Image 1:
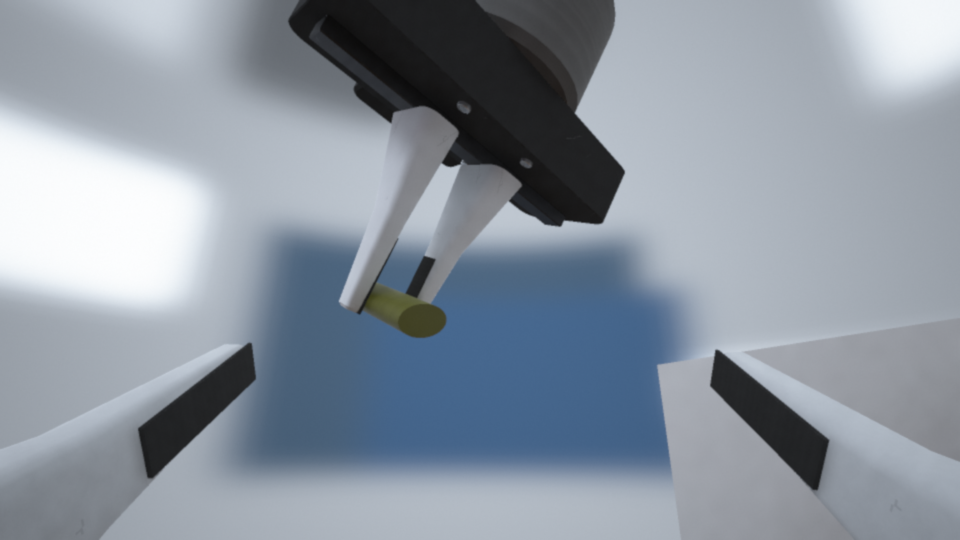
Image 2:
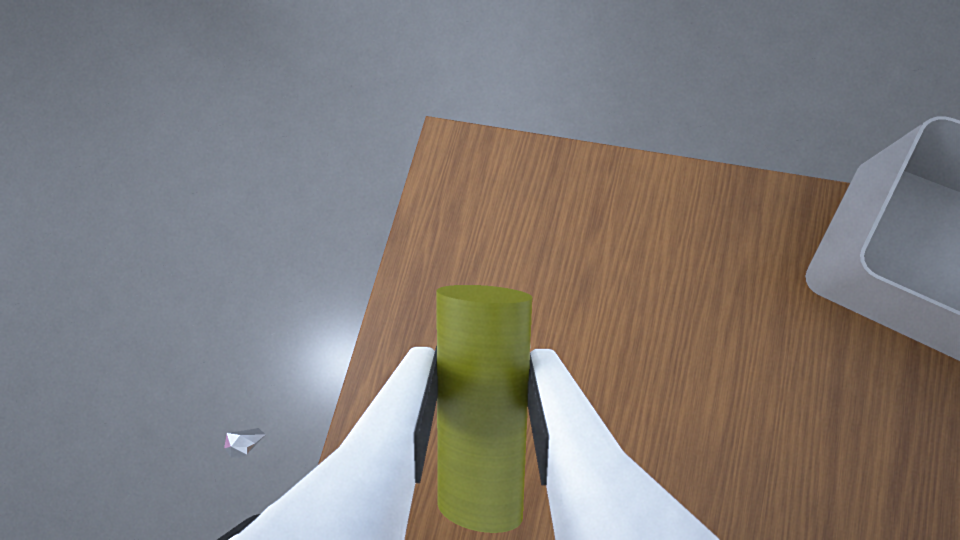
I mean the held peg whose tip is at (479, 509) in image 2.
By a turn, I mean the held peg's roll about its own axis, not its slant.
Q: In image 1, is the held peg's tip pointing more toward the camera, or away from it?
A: toward
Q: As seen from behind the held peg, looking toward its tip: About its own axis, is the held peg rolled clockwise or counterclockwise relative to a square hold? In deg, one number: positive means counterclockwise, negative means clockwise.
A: -19
